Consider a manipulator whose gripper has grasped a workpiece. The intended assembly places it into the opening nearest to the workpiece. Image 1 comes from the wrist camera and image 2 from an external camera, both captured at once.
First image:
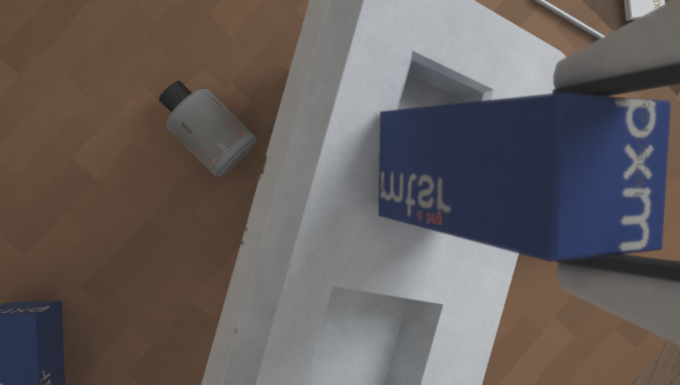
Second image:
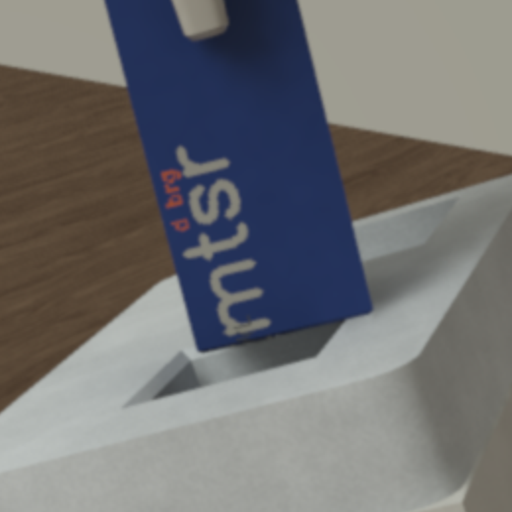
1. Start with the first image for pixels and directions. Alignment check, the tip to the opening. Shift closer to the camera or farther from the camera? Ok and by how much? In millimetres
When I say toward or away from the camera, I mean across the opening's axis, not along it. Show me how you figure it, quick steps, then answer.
The first image: tip at (422, 163), opening at (439, 125)
The second image: tip at (283, 313), opening at (243, 353)
Let g be the gap along the axis, d the offset away from the first image's camera, and s the offset downward in the first image
s ≈ 12.5 mm
In the first image it looks -4.4 mm out along the axis: 0.64 g + 0.76 d - 0.04 s = -4.4
In the second image it looks 4.5 mm out along the axis: 0.98 g + 0.03 d + 0.19 s = 4.5
Solving: g = 2.4 mm, d = -7.1 mm
=> 7.1 mm farther

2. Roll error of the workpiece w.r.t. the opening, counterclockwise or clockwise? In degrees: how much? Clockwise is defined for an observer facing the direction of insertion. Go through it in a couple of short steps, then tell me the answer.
Across its tip, its midline runs from (420, 210) to (423, 116)
Matched to the opening, that would run from (410, 209) to (433, 118)
So it's rolled about 15° counterclockwise
=> 15° counterclockwise

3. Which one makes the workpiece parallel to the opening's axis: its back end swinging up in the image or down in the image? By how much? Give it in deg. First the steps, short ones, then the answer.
Tip at (422, 163)
50 mm back along its center line: (545, 172)
If it were straight, that would be at (558, 186)
The difference has a component of 12.8 px up in the image
At about 4.44 px/mm, that's 12.8 / 4.44 = 2.9 mm
Its back end leans asin(2.9 / 50) = 3° that way, so its tip points down in the image
=> 3° down

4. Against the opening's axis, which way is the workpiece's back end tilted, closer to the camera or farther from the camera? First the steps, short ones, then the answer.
If it were straight, the workpiece would be seen about 39° from end-on
It's seen about 33° from end-on
Its back end leans 39 - 33 = 6° closer to the camera, so its tip points farther from the camera
=> Closer
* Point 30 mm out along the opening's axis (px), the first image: (512, 130)
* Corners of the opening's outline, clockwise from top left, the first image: (415, 59), (488, 93), (462, 185), (386, 161)
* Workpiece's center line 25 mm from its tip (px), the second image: (249, 180)
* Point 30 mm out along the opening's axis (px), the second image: (186, 192)
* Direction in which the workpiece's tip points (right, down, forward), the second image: [0.27, 0.94, 0.20]
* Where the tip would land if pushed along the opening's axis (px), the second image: (287, 325)
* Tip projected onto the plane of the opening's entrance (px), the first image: (417, 162)

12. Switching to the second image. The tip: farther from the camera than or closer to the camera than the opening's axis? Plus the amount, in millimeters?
11.3 mm farther

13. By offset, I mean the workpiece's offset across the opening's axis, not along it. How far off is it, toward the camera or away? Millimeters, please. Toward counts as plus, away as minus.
-11.3 mm
